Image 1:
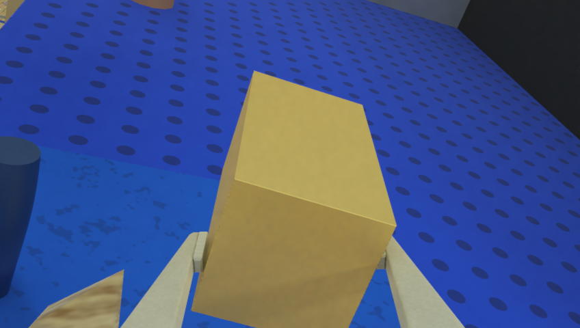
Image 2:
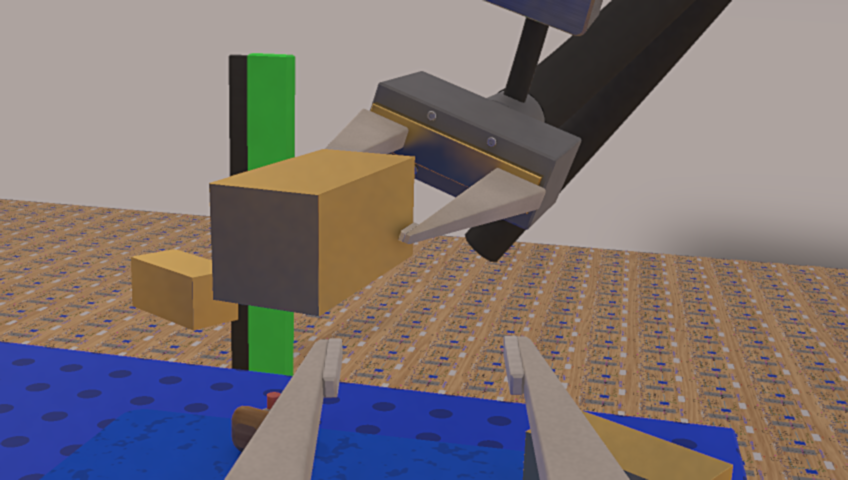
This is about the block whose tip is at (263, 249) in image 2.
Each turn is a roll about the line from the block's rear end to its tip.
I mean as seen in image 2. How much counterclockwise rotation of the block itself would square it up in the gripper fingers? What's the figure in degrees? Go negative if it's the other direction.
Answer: -19
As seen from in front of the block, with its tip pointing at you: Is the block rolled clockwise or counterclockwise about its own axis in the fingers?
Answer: Counterclockwise
